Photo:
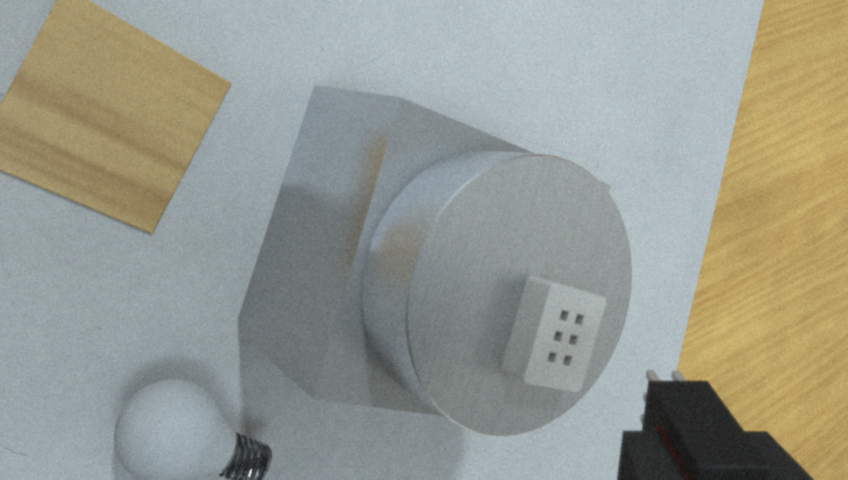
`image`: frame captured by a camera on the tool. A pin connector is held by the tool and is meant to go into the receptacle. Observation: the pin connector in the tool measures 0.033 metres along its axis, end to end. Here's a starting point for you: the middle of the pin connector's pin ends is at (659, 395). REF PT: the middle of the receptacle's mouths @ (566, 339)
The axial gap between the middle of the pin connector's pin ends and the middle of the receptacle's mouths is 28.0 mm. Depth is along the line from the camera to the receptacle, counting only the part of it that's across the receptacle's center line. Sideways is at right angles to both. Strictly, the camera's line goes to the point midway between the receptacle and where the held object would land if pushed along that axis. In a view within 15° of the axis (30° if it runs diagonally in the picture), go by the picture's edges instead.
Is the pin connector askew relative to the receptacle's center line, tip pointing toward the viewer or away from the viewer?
Away
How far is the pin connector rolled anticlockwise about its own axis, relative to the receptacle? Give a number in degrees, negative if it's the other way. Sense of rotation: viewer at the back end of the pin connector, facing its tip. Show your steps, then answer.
Across its tip, its midline runs from (643, 395) to (675, 395)
Matched to the receptacle, that would run from (645, 390) to (674, 400)
So it's rolled about 21° anticlockwise
Answer: +21
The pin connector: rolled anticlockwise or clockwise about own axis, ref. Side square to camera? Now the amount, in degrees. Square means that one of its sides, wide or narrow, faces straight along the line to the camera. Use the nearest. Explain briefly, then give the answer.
Across its tip, its midline runs from (643, 395) to (675, 395)
Square to the camera, that would run from (644, 403) to (674, 388)
So it's rolled about 32° clockwise
Answer: Clockwise, 32°
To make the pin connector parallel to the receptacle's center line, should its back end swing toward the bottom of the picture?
No
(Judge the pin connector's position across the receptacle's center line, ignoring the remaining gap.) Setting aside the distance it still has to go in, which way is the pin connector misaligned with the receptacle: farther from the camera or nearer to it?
Farther
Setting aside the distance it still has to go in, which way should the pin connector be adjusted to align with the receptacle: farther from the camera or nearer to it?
Nearer
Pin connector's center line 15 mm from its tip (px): (685, 440)
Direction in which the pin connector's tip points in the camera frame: [-0.01, -0.33, 0.94]
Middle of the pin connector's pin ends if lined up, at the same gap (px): (661, 375)
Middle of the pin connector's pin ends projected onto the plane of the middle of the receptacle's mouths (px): (565, 356)
